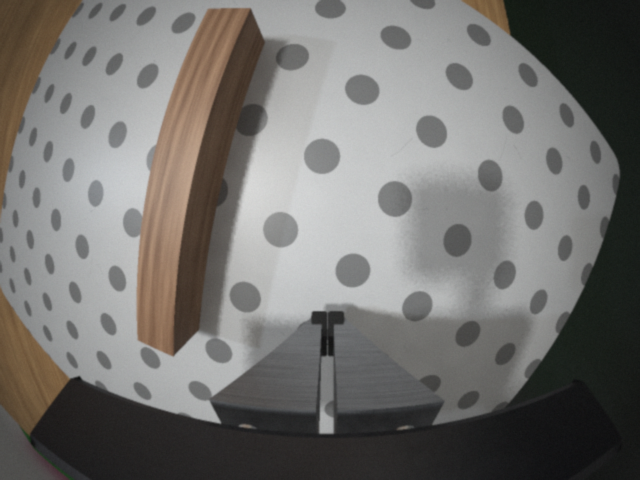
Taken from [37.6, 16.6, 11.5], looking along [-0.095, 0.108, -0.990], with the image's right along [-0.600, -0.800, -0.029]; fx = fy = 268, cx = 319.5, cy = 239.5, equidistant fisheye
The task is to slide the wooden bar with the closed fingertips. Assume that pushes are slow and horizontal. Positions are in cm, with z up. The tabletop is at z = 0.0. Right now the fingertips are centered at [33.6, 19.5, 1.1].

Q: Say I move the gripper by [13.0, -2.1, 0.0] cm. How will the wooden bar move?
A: It slides, and turns counterclockwise by about 20° (seen from above).

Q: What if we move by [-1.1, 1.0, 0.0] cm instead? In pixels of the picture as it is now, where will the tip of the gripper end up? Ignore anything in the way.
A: [324, 350]
